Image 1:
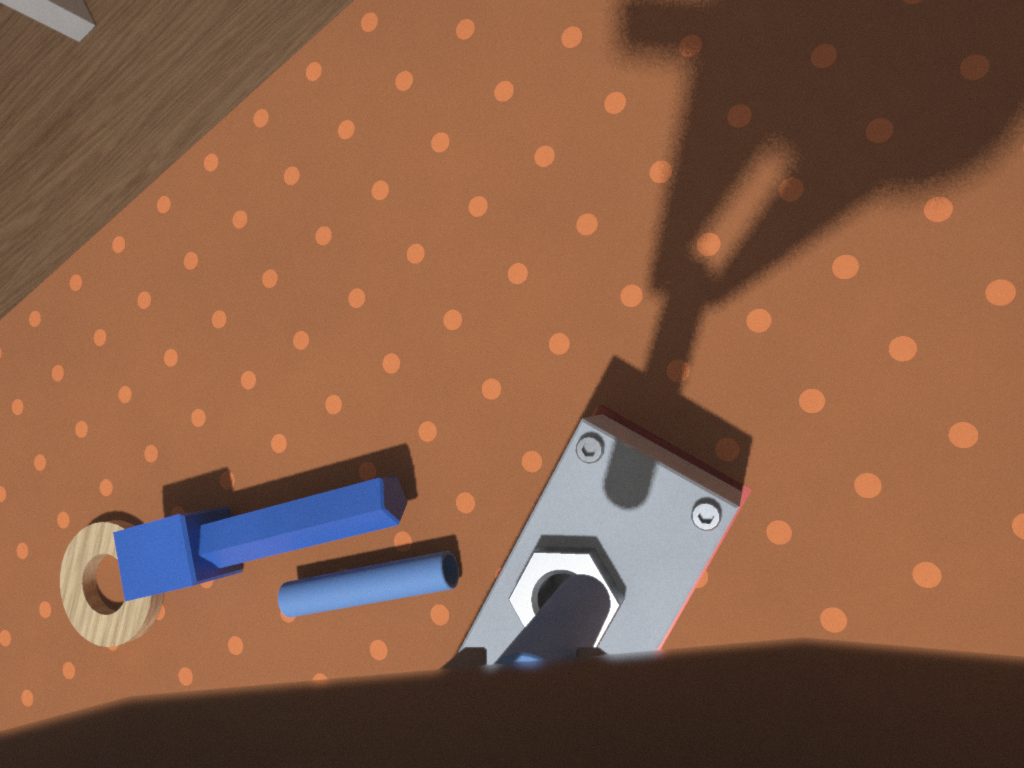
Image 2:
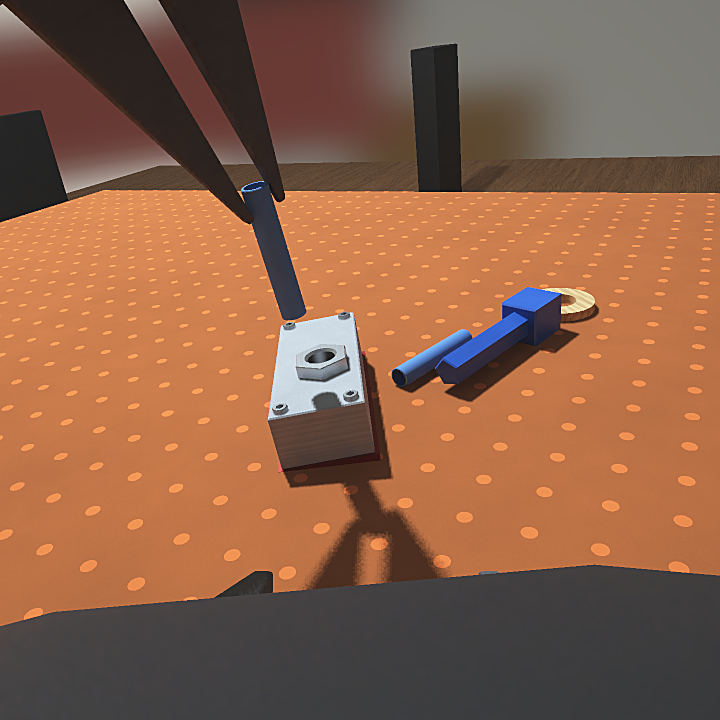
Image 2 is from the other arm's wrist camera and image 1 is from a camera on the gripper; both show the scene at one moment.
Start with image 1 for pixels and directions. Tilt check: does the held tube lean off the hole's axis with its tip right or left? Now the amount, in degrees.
4.6° left
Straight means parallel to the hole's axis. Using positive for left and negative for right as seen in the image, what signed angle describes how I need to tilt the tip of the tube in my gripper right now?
-4.6°
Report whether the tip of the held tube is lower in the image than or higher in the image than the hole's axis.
Higher
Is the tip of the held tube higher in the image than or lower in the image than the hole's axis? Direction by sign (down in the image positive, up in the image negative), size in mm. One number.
-8.5
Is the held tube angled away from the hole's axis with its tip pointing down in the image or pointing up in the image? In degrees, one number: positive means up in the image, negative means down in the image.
-3.3
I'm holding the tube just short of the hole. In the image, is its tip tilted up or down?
Down
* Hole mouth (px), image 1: (562, 602)
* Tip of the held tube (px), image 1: (583, 602)
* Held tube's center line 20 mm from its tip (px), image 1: (568, 625)
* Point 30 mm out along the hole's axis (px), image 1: (527, 641)
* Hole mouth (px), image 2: (320, 355)
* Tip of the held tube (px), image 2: (294, 314)
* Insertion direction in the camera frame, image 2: [0.18, 0.88, 0.45]
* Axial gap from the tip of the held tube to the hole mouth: 28.5 mm
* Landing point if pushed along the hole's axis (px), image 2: (308, 370)
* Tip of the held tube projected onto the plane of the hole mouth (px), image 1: (609, 570)
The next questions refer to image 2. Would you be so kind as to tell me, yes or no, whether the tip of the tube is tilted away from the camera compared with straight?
Yes
